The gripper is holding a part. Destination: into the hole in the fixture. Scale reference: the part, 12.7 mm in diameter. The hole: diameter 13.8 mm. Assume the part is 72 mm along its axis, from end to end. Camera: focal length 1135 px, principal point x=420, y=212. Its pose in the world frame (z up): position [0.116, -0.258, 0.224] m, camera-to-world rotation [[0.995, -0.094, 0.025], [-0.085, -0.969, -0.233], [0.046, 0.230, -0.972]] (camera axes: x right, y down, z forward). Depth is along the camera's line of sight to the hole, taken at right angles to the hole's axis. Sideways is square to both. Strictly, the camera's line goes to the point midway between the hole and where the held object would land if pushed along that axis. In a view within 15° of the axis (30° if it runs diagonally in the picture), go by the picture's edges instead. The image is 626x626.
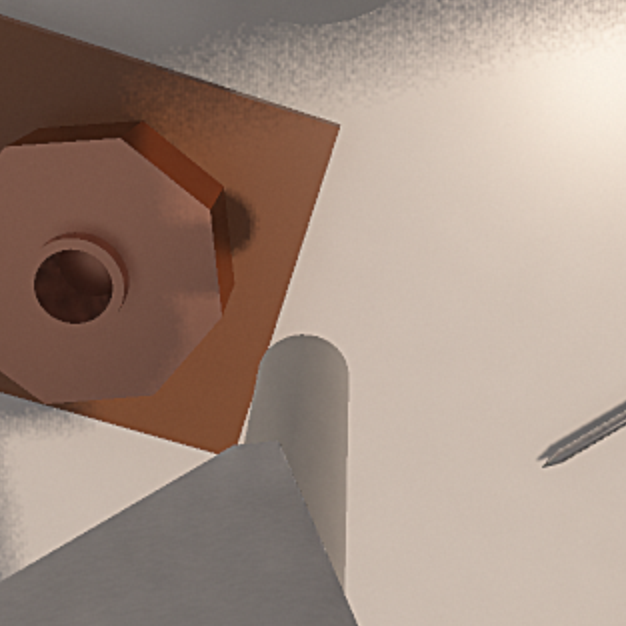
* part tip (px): x=303, y=376
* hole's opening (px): x=73, y=286
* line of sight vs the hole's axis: 22°
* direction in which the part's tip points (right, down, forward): [-0.05, -0.30, 0.95]
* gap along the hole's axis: 44.8 mm
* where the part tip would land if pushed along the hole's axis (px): x=317, y=283
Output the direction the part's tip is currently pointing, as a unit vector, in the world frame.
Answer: [0.00, 0.07, -1.00]
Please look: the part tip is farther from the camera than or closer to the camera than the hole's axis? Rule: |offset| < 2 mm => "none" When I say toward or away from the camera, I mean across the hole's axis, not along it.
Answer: closer
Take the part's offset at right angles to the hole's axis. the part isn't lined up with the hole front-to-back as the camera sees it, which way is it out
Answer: forward, toward the camera
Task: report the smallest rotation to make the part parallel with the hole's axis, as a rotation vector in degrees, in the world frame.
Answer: [-4, 0, 0]
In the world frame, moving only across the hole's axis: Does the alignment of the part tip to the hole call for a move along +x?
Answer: no
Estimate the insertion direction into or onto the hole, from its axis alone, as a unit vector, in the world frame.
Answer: [0.00, 0.00, -1.00]
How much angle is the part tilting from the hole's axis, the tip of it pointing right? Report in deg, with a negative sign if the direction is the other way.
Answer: -2
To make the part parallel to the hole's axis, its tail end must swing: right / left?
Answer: left
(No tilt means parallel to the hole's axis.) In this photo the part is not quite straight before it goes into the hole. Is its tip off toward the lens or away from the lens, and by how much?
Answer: Toward the lens, 3°
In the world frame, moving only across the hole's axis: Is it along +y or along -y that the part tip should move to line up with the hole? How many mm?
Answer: +y, 3.6 mm
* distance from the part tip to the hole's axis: 42.9 mm
